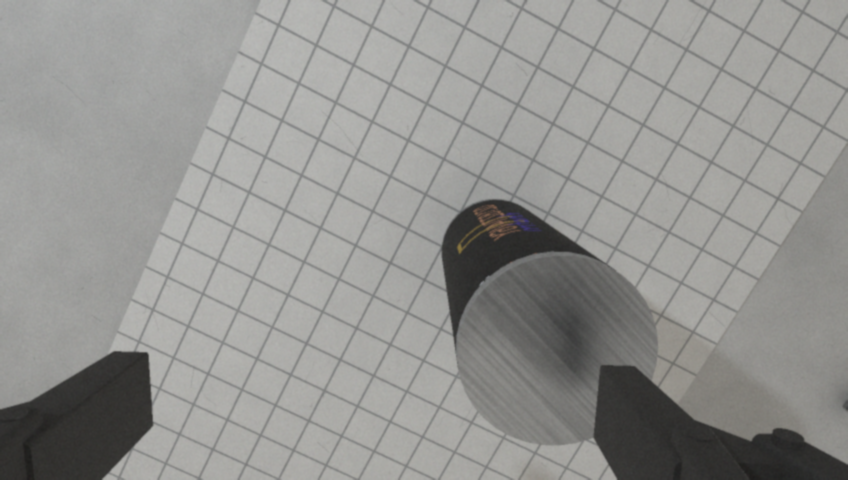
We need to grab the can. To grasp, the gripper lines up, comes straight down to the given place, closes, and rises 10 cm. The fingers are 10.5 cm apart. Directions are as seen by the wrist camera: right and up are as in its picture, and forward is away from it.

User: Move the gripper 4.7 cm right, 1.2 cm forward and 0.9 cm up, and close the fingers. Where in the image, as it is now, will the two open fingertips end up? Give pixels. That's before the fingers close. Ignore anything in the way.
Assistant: [357, 340] and [763, 351]

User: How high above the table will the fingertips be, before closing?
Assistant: 13.6 cm

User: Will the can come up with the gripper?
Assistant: No.

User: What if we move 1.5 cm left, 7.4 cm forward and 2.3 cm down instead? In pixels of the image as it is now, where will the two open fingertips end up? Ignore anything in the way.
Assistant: [210, 398] and [492, 406]

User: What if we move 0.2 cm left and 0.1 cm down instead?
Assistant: [141, 394] and [586, 406]

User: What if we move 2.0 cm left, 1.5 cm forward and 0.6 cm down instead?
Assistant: [103, 395] and [502, 406]

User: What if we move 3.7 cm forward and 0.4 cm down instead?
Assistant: [212, 370] and [558, 380]
